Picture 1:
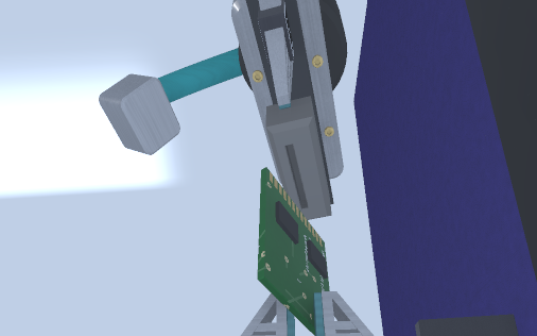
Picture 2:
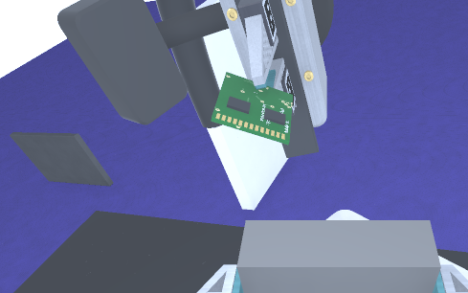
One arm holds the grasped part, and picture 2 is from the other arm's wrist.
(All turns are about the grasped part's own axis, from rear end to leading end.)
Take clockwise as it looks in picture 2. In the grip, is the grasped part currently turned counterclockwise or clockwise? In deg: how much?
Clockwise, 32°
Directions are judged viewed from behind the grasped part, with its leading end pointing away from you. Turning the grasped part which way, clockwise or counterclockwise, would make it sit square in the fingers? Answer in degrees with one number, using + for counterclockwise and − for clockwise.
-32
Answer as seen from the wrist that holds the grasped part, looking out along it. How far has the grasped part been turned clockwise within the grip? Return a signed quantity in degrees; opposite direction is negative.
-32
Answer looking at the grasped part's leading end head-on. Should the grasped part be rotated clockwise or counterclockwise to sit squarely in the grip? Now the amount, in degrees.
Counterclockwise, 32°
